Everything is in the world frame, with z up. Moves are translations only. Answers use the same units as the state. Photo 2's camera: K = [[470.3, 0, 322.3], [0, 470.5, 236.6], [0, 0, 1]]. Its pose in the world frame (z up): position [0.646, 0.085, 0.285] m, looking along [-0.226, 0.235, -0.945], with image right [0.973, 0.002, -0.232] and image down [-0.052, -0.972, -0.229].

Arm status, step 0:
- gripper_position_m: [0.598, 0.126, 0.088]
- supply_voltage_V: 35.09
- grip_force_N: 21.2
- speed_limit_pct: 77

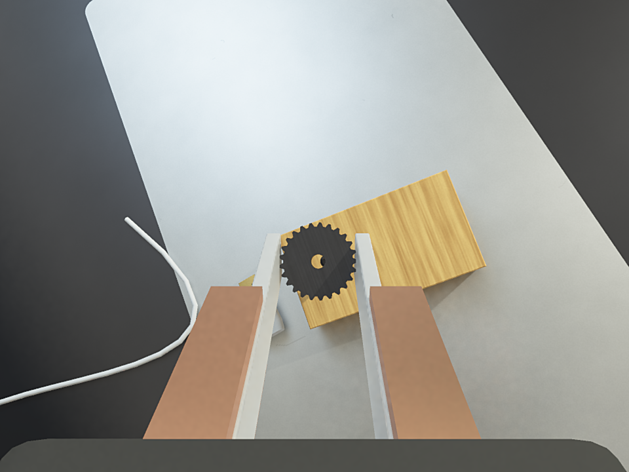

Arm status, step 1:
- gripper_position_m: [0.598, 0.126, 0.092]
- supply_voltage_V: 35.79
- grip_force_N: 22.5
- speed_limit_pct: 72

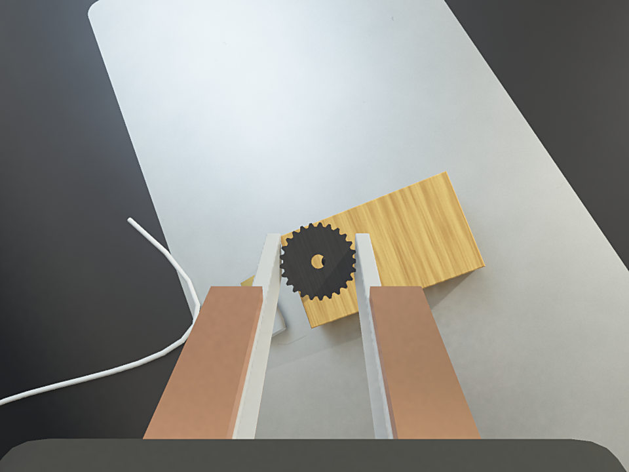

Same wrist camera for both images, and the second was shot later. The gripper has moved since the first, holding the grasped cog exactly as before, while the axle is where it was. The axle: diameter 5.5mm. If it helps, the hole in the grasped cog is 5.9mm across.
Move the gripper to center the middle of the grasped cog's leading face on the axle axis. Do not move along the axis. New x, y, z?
[0.601, 0.126, 0.092]
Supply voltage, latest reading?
35.79 V
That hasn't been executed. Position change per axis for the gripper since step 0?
[0.000, 0.000, 0.004]
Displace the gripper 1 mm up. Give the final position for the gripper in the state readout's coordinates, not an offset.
[0.598, 0.126, 0.093]
